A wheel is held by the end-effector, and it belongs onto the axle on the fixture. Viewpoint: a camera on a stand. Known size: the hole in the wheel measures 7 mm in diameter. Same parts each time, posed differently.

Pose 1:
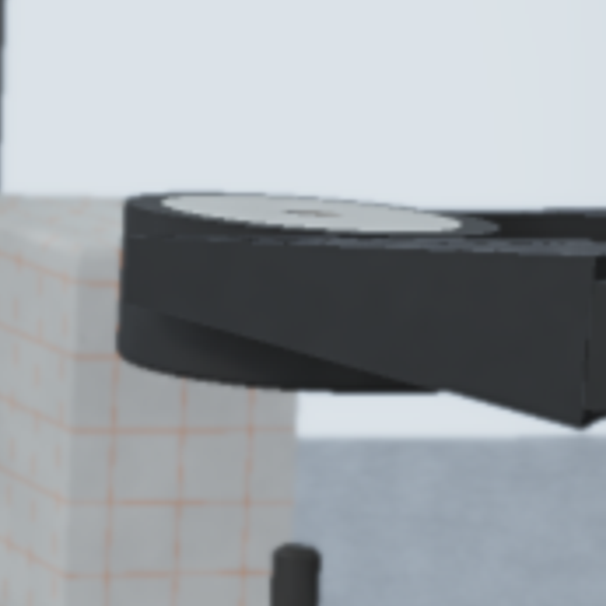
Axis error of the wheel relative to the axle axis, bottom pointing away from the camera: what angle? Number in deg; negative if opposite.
-0.3
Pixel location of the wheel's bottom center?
[302, 369]
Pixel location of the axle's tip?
[297, 546]

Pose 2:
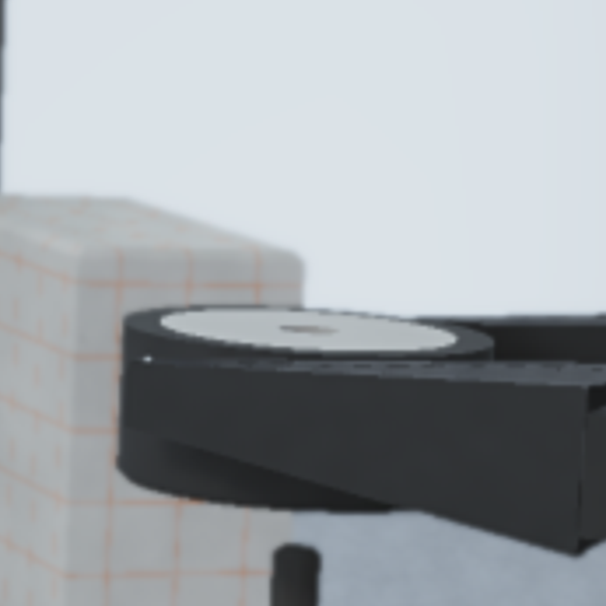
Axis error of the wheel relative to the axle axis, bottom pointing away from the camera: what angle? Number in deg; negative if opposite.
0.0
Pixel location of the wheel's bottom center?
[300, 483]
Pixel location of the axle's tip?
[297, 546]

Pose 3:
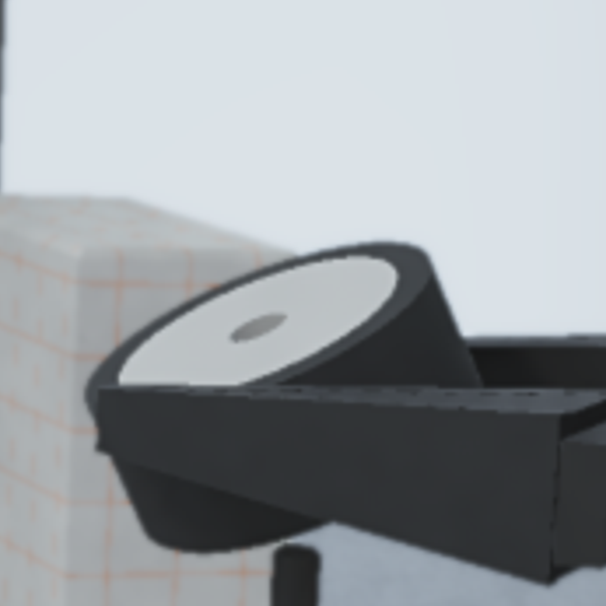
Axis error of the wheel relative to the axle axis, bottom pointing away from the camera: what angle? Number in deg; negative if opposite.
12.5
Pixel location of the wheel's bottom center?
[315, 464]
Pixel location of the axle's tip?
[297, 546]

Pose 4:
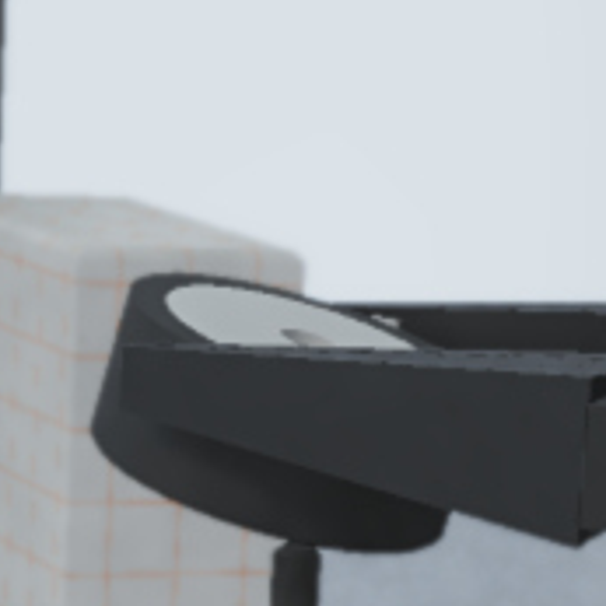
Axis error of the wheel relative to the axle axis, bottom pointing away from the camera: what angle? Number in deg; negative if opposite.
6.8
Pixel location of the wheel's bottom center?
[266, 484]
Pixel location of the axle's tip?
[297, 546]

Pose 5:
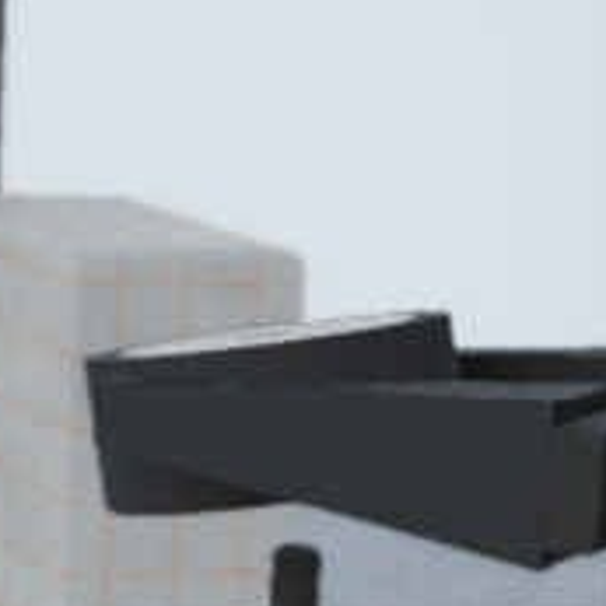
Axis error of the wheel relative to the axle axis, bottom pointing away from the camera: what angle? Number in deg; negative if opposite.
-4.2
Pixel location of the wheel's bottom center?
[288, 488]
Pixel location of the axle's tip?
[297, 546]

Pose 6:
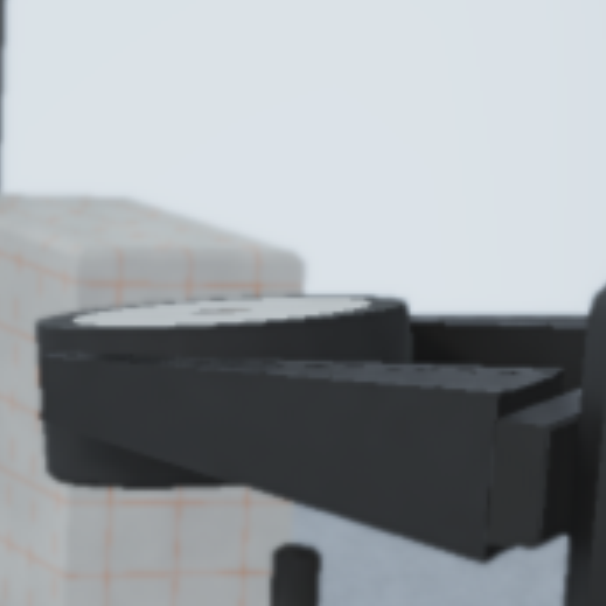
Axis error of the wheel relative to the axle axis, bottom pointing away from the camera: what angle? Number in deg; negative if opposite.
-2.6
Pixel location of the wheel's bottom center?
[232, 466]
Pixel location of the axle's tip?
[297, 546]

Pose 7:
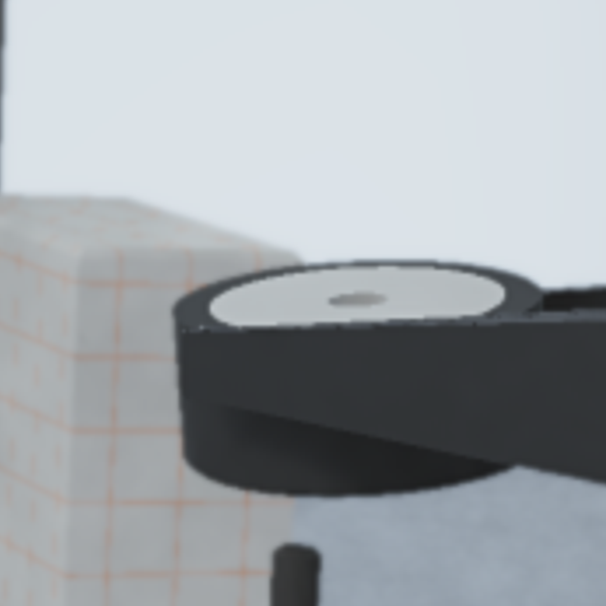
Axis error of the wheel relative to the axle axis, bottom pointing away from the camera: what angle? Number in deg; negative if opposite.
6.4
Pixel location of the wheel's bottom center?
[366, 449]
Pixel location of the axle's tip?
[297, 546]
